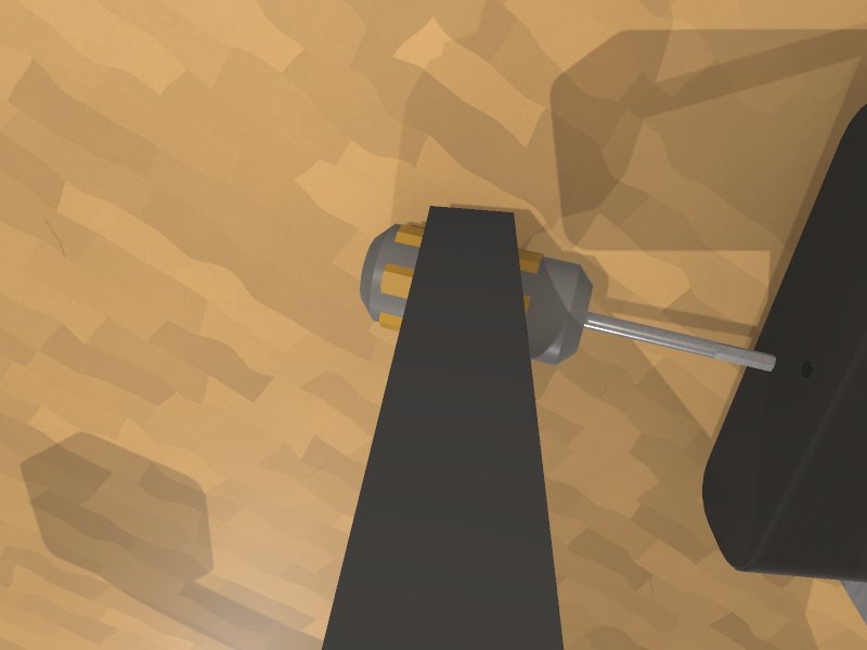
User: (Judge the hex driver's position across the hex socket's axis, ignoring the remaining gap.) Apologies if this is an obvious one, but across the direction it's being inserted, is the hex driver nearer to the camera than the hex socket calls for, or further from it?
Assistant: further
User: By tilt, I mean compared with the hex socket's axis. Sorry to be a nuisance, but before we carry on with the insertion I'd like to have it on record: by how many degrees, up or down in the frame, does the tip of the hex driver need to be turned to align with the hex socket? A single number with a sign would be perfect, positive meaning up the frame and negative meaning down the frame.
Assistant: +8°
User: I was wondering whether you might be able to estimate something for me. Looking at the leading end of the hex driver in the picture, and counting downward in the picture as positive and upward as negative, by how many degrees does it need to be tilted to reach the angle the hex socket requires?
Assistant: -8°
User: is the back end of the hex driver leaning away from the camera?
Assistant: yes
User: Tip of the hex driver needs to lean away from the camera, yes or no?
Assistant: Yes
